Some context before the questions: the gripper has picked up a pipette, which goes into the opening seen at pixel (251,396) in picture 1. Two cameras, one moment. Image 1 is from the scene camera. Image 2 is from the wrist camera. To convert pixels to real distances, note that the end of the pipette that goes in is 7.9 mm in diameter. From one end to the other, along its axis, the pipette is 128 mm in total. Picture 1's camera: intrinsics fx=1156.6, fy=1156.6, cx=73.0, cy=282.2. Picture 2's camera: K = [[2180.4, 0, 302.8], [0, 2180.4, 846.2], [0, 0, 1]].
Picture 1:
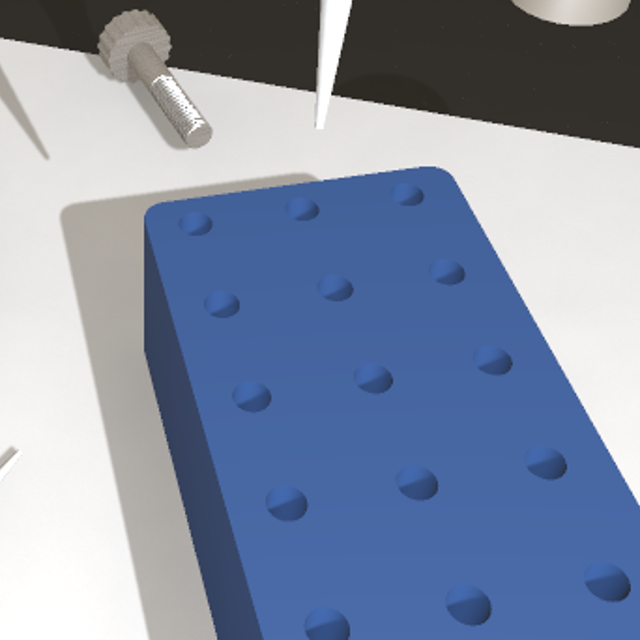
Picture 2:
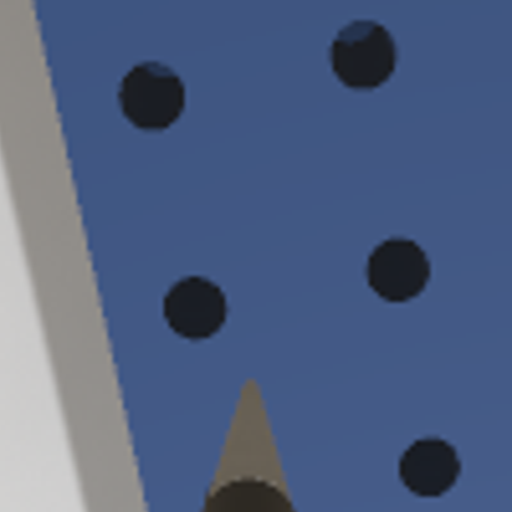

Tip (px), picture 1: (319, 126)
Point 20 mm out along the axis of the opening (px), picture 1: (258, 337)
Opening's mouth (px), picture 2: (195, 308)
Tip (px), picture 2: (250, 387)
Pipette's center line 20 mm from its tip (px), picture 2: (250, 436)
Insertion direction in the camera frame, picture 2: [-0.02, -0.45, 0.89]
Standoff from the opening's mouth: 69.0 mm
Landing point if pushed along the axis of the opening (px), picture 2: (251, 246)
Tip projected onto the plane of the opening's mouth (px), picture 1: (283, 367)

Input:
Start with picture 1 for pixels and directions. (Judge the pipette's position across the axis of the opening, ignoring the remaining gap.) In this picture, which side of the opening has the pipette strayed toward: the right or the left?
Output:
It has strayed toward the right.

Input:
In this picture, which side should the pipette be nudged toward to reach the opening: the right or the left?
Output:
It should be nudged toward the left.

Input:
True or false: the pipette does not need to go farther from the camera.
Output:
True

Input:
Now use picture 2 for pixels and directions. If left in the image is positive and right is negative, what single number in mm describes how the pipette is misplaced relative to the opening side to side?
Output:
-7.6 mm
